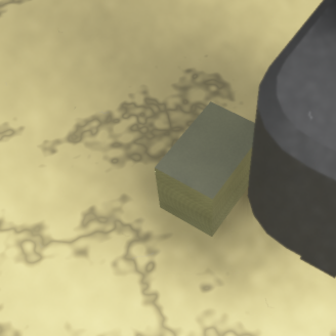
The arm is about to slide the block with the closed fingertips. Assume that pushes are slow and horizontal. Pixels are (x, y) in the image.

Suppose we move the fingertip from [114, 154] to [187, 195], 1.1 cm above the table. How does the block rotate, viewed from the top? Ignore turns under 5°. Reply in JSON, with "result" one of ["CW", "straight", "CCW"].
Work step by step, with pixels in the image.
In the image, it goes mostly right.
The center of mass is at [211, 168]. Projected to the push's height, it's at [211, 174].
The push's line passes below the center of mass.
Pushing right, below the center of mass, turns it counterclockwise.
Answer: {"result": "CCW"}
